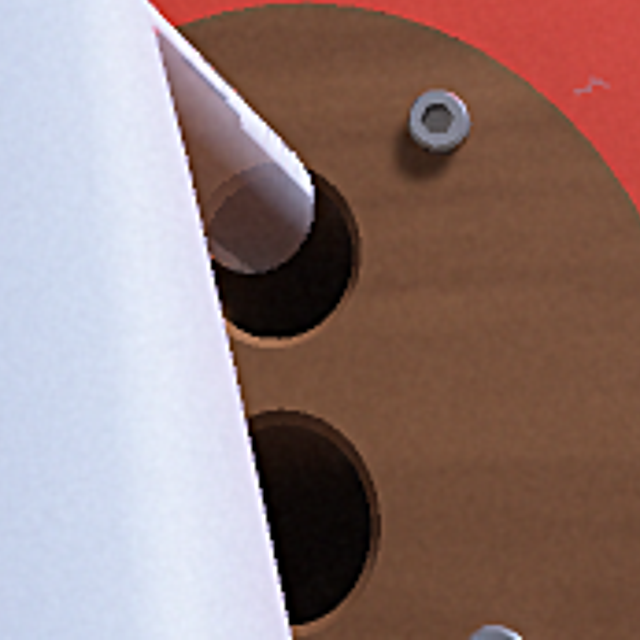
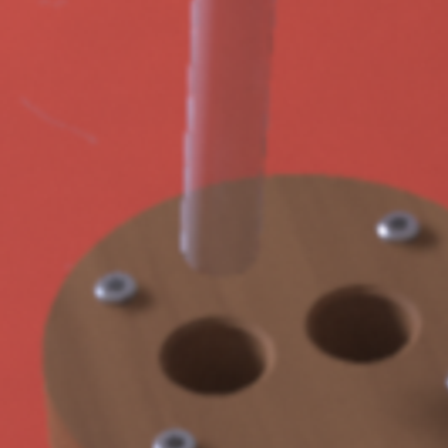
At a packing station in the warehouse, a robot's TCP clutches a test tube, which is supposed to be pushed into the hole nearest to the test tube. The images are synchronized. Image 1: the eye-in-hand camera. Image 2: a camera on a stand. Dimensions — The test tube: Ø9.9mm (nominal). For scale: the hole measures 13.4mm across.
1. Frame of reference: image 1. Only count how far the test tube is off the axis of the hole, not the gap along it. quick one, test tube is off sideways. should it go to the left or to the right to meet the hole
to the left
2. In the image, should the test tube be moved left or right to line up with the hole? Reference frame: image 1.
Left
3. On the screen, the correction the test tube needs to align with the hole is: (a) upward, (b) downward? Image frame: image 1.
(a) upward
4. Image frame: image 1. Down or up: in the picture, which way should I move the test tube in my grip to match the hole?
up
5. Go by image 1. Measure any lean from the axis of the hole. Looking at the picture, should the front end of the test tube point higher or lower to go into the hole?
lower
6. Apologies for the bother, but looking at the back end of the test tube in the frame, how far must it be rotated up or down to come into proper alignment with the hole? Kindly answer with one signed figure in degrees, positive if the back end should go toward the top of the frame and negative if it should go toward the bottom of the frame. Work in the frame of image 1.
+4°
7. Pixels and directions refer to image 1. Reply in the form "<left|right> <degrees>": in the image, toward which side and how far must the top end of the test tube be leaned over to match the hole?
right 4
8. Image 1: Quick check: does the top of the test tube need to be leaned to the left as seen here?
No.
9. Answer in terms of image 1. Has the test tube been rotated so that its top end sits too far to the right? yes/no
no
